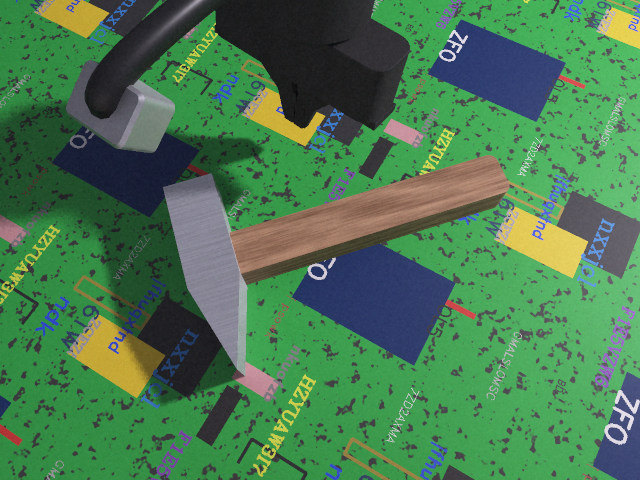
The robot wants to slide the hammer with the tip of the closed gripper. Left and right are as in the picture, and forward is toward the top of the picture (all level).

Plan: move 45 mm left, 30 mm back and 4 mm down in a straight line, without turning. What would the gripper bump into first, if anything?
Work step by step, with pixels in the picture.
Path of the gripper's tip: (296, 120) to (229, 162)
Height above the table: 22 mm to 18 mm
Nothing is in the way.
Answer: Nothing
